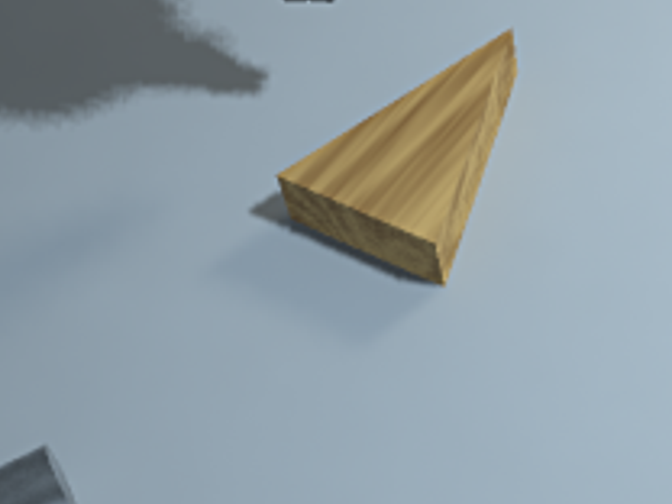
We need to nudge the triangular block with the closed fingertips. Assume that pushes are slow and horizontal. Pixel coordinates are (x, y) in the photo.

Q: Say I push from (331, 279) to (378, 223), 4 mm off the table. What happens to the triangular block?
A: It slides along with almost no turn.
